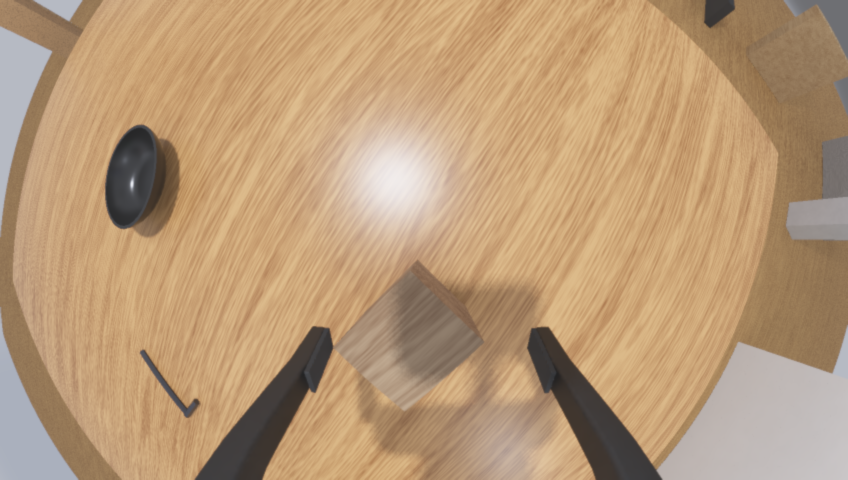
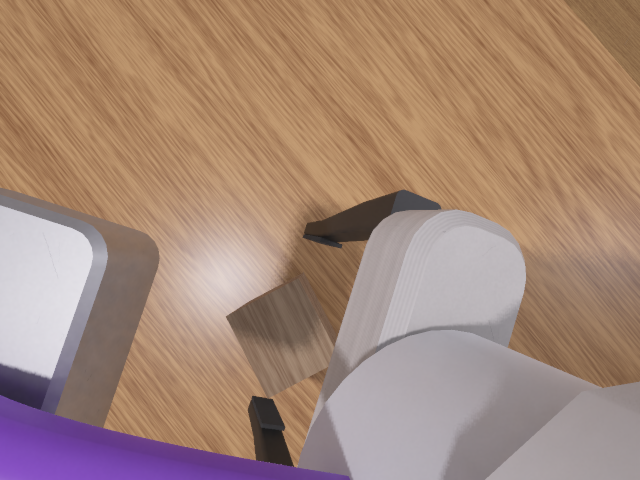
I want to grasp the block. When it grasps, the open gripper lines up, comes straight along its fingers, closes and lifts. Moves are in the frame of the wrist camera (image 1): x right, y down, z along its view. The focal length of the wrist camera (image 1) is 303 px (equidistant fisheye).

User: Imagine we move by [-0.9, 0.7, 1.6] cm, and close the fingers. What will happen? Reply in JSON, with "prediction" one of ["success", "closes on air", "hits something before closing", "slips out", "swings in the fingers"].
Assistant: {"prediction": "success"}

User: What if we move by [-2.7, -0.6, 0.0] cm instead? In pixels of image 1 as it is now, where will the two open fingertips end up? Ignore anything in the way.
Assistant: [279, 321] and [471, 328]

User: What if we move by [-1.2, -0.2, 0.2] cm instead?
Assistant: [309, 331] and [503, 334]
